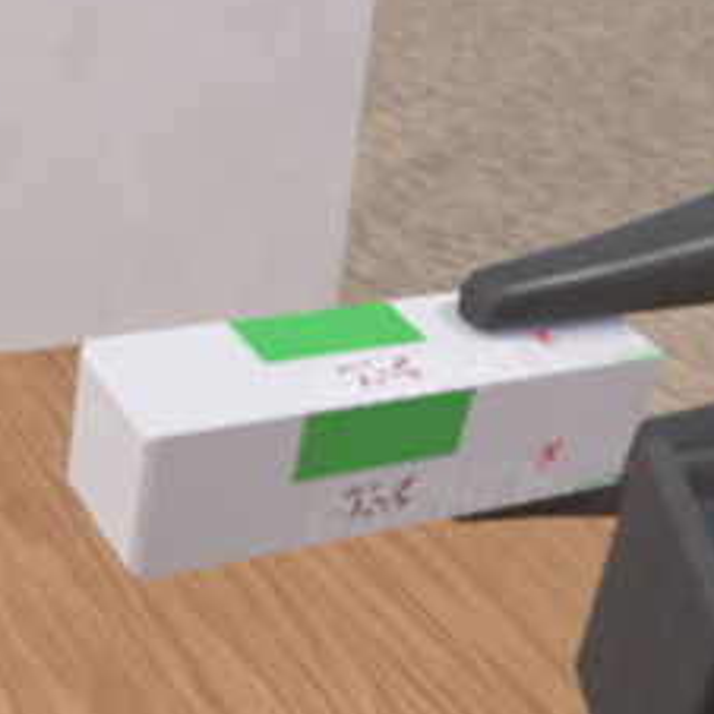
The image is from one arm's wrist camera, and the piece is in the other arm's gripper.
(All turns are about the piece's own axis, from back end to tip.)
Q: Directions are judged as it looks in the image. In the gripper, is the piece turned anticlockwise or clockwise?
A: clockwise
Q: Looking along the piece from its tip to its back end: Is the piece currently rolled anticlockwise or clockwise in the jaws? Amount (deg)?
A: clockwise, 8 deg
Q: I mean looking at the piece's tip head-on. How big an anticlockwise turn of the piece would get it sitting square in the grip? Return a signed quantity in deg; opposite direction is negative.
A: 8
